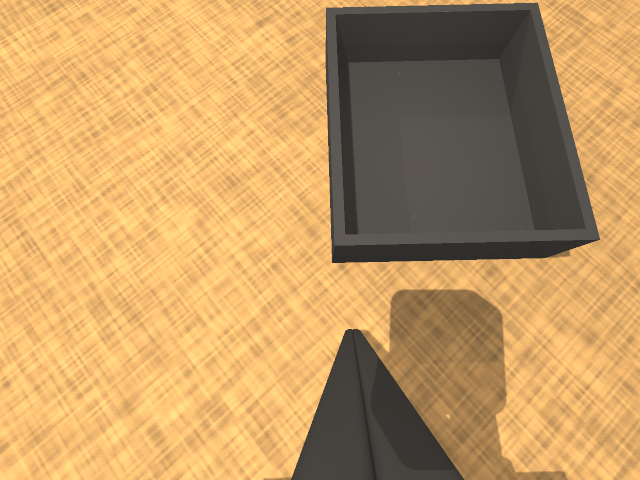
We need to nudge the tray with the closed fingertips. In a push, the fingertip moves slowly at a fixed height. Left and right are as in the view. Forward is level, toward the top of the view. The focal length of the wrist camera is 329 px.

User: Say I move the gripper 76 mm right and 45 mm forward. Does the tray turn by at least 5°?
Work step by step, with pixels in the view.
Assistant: The push goes from [352, 332] to [539, 216].
In the view, it goes mostly right.
The center of mass is at [431, 138]. Projected to the push's height, it's at [437, 129].
The push's line passes below the center of mass.
Pushing right, below the center of mass, turns it counterclockwise.
Answer: Yes.
